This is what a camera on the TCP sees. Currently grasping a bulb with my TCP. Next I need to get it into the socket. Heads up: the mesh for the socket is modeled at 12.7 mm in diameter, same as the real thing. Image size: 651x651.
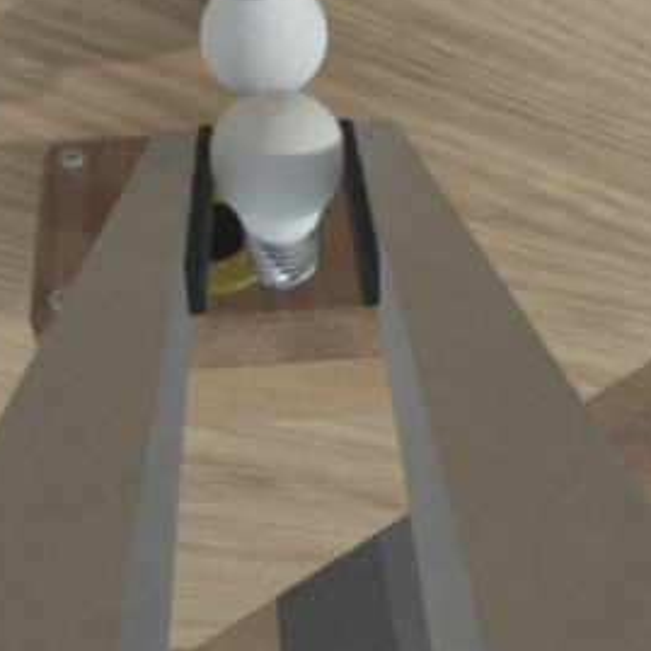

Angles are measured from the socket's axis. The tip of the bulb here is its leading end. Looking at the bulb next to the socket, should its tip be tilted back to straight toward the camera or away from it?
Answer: Its tip should be tilted back away from the camera.

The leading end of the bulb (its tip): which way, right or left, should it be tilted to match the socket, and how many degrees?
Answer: Left, 4°

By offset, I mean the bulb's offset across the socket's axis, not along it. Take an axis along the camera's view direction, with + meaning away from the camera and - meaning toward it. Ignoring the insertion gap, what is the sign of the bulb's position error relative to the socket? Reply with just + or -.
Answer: -

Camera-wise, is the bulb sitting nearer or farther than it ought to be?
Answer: nearer

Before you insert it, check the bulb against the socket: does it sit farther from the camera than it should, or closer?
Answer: Closer

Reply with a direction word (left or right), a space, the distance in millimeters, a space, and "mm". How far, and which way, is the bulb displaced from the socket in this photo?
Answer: right 11.7 mm
